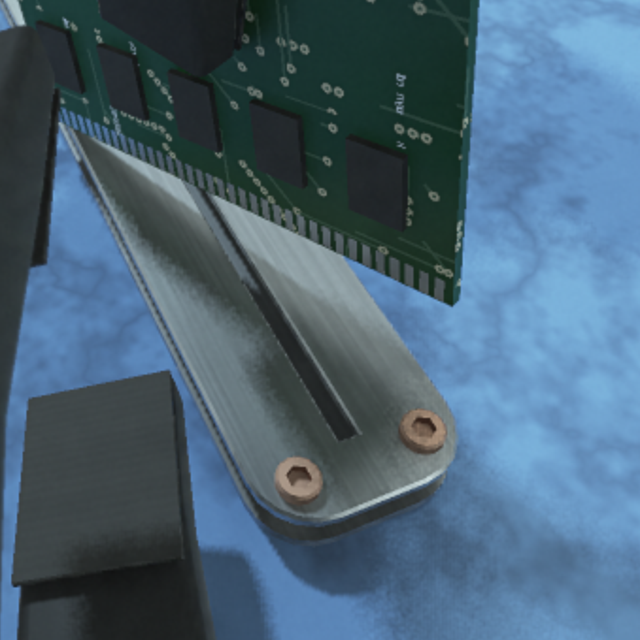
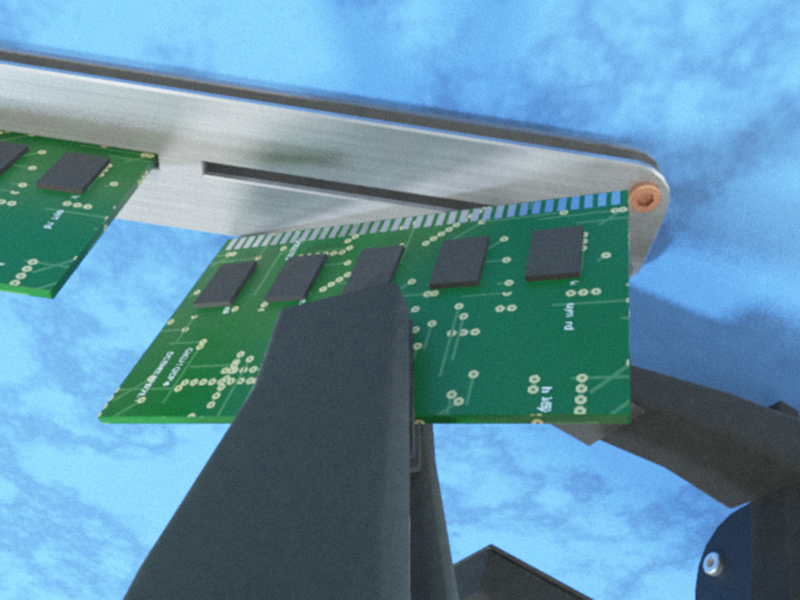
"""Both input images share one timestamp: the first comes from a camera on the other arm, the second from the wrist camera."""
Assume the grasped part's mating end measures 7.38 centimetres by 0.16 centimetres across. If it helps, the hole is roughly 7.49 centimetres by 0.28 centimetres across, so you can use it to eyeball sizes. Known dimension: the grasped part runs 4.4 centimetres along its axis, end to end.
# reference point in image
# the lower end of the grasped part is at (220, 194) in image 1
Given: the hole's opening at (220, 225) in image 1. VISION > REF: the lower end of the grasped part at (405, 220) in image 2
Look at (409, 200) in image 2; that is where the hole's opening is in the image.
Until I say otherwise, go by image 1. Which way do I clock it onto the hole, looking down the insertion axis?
Clockwise
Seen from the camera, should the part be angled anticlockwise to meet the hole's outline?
No
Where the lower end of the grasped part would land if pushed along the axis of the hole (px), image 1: (220, 224)
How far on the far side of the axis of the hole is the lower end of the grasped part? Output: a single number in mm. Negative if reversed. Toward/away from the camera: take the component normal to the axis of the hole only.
+0.2
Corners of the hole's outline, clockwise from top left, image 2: (205, 162), (611, 224), (606, 237), (206, 176)
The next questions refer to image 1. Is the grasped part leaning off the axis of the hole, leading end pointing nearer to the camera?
Yes
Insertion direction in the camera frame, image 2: [0.07, -0.63, 0.78]
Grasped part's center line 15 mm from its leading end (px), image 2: (383, 274)
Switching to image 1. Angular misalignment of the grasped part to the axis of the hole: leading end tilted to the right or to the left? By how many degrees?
Right, 7.9°
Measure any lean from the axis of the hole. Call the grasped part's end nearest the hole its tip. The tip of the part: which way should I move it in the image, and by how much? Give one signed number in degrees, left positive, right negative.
7.9°
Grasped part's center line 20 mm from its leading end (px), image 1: (201, 79)
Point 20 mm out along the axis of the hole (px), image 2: (401, 265)
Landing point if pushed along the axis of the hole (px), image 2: (408, 200)
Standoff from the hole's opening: 6.8 mm
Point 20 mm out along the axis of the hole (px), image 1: (222, 128)
